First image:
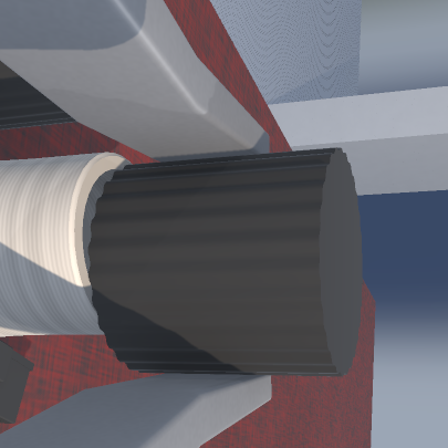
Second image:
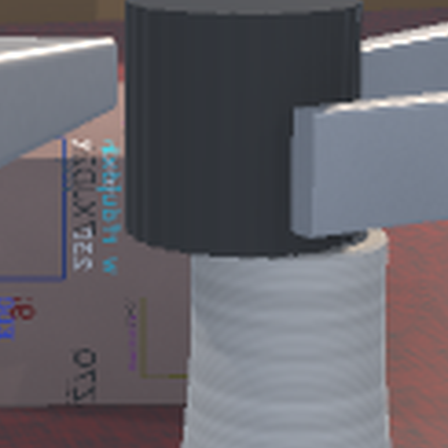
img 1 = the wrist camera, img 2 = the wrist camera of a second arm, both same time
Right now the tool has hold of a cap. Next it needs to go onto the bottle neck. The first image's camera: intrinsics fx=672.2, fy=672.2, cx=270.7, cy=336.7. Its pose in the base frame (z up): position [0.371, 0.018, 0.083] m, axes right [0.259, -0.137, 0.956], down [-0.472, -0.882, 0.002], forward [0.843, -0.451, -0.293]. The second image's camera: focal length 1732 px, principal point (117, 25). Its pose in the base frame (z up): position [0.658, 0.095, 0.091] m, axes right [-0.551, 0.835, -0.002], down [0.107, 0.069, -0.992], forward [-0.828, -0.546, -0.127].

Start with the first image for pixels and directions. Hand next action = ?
Shift the cap 0.39 cm up in the image and 0.52 cm toward the camera. Then guide it straight on.
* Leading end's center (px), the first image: (144, 269)
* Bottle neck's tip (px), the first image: (123, 244)
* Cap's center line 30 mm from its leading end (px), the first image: (336, 264)
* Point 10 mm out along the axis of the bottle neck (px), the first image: (186, 242)
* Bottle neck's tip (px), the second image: (288, 231)
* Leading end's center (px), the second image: (241, 228)
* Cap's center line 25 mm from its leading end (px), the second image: (242, 45)
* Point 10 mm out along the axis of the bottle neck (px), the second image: (289, 159)
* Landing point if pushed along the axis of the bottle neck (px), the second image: (241, 231)
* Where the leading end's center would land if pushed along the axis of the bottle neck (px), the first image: (142, 270)
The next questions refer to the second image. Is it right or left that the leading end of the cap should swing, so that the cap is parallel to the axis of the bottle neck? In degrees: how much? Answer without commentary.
0°
